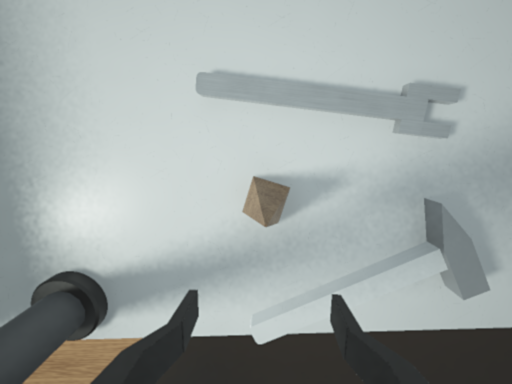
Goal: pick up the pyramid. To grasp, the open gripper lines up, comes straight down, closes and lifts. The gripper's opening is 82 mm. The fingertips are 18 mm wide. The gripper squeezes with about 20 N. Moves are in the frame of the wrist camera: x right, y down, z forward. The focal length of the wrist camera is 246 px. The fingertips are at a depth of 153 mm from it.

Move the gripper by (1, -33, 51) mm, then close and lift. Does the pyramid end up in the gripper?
No

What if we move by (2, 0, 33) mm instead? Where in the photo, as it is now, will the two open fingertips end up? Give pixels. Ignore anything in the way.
(210, 283) and (319, 287)

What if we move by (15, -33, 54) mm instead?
(231, 235) and (329, 237)

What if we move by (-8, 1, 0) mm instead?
(185, 305) and (317, 309)

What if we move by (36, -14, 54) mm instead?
(255, 257) and (353, 259)

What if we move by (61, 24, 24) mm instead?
(290, 321) and (406, 325)

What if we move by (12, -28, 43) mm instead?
(226, 243) and (329, 245)

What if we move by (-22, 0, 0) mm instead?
(164, 303) and (295, 307)

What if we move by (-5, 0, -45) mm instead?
(163, 348) and (350, 356)
